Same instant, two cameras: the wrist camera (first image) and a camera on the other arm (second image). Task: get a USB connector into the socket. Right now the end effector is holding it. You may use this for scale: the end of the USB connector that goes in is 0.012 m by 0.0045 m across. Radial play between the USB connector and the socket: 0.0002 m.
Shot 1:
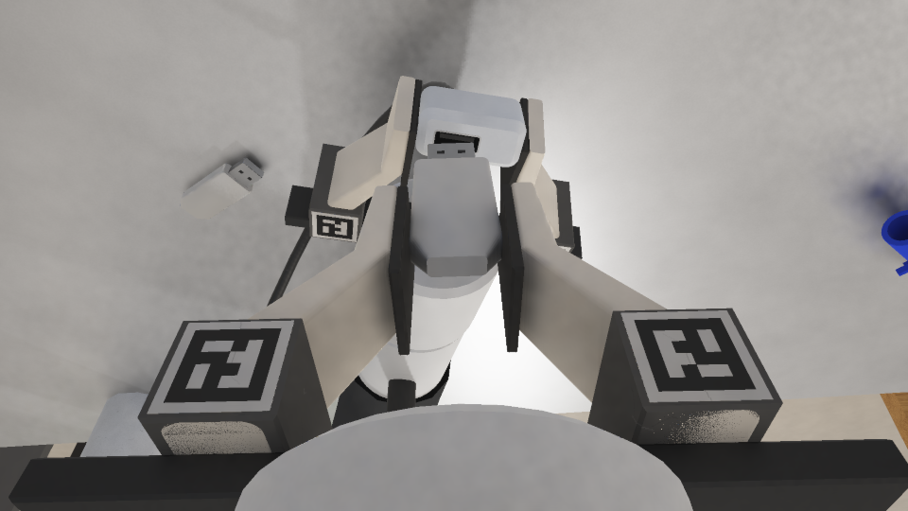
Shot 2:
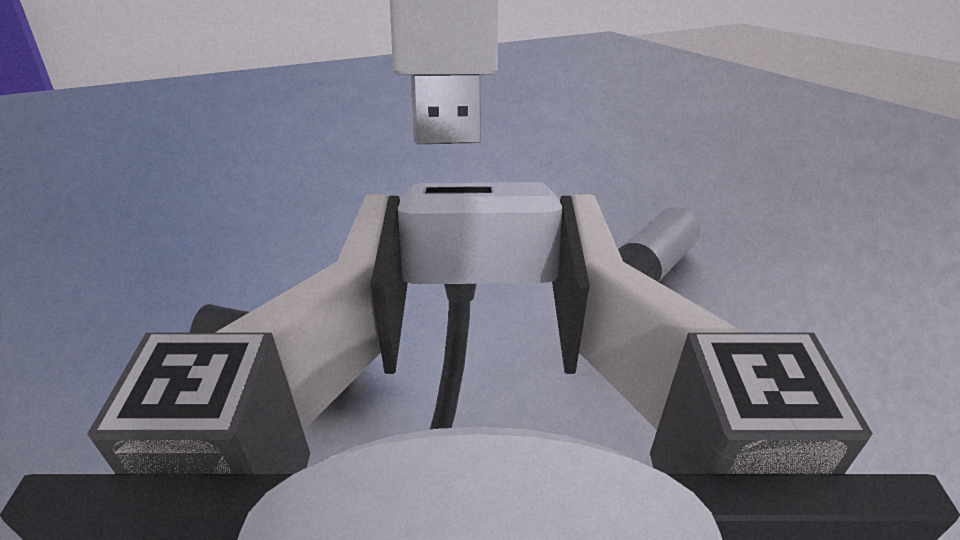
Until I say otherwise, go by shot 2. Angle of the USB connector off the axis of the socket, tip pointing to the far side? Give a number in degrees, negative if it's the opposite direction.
-6
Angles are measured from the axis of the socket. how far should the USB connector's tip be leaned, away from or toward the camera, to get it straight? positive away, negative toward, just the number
+6°
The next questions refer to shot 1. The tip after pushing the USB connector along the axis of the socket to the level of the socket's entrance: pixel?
(450, 135)
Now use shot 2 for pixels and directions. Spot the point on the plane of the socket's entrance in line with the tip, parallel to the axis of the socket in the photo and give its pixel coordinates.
(448, 187)
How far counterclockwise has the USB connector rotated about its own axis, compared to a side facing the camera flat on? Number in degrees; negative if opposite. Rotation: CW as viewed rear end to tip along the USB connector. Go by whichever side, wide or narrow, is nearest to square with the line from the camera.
9
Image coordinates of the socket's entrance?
(458, 190)
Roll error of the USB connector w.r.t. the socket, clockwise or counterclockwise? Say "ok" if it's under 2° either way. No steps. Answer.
Counterclockwise
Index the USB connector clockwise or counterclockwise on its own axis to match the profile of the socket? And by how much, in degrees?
Clockwise, 11°
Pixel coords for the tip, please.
(447, 143)
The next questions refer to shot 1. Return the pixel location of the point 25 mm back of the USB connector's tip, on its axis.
(453, 196)
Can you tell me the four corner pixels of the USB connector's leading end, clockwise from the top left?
(427, 143), (473, 142), (473, 158), (428, 159)
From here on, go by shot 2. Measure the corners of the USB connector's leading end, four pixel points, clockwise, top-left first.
(413, 143), (476, 141), (481, 143), (415, 144)
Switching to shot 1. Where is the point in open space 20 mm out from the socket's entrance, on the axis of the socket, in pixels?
(457, 181)
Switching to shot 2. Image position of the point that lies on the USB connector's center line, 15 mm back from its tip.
(444, 57)
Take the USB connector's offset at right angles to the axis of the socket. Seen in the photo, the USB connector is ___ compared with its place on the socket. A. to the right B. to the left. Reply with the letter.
B
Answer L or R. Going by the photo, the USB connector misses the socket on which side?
L
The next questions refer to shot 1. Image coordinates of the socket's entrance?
(456, 142)
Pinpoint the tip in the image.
(450, 150)
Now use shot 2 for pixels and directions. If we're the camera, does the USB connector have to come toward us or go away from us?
toward us
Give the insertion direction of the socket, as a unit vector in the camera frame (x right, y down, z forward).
[0.01, 0.93, 0.37]
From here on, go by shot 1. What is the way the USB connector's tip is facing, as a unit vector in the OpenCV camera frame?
[-0.03, -0.56, 0.83]
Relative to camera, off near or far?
Near
